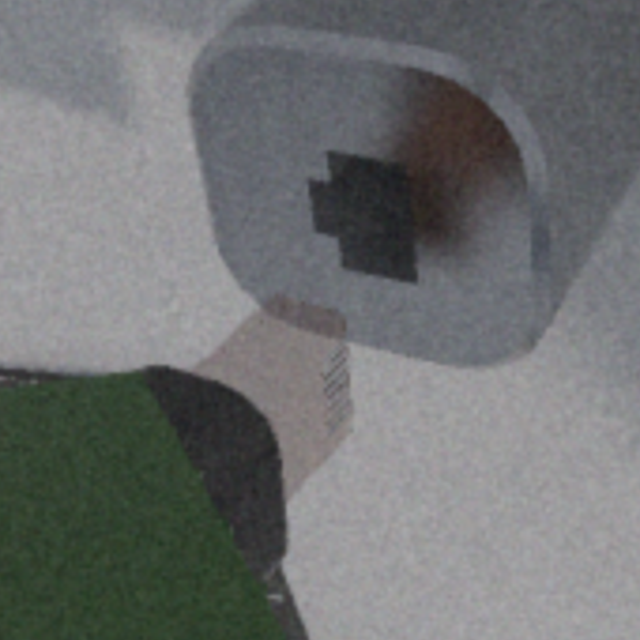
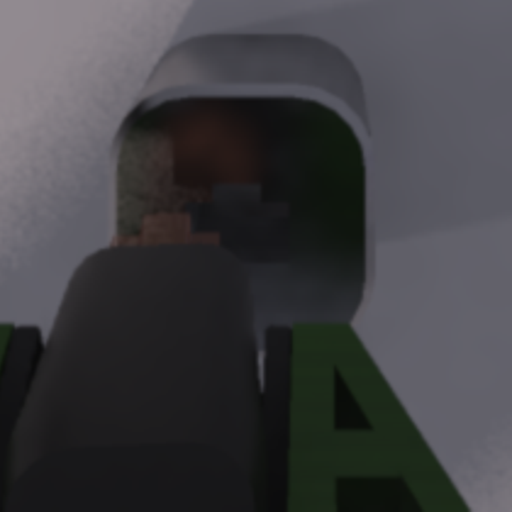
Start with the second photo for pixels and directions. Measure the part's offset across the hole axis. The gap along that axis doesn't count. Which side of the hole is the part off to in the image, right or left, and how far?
Left, 6.9 mm
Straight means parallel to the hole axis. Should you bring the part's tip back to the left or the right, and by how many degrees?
The right, 3.8°
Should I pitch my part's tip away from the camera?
No.
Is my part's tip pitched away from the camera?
Yes.
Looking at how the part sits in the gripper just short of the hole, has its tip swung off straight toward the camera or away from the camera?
Its tip has swung 5.3° away from the camera.
